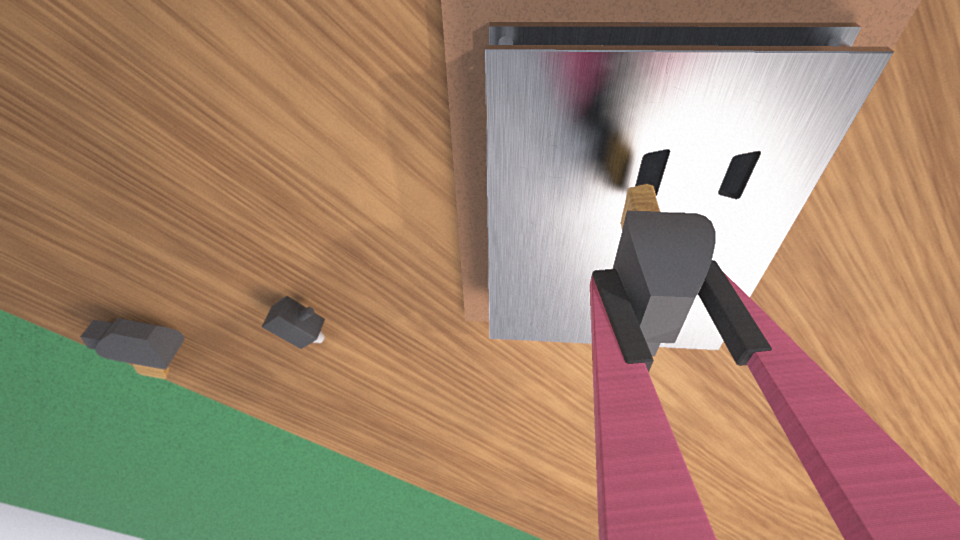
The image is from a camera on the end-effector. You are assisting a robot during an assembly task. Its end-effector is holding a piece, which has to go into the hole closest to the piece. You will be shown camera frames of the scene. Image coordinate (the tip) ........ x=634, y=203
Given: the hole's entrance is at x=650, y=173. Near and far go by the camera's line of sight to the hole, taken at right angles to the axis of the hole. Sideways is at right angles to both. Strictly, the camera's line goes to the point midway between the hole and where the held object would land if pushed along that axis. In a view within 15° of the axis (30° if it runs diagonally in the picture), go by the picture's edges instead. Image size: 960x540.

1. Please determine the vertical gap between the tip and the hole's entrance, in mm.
7
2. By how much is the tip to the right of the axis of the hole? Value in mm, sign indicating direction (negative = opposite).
-8
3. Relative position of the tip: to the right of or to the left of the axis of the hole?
left
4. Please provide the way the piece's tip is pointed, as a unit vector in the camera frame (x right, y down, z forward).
[0.08, -0.72, 0.69]
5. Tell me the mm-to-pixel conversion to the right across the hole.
3.1
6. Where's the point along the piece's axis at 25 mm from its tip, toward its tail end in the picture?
x=646, y=251
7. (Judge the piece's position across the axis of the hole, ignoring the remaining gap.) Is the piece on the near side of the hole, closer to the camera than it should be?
No
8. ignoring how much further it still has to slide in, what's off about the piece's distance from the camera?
it's too far
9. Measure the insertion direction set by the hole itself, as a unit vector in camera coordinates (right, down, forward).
[0.08, -0.72, 0.69]
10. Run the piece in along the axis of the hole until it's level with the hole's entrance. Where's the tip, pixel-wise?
x=631, y=190
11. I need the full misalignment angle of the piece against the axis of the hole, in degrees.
0.0
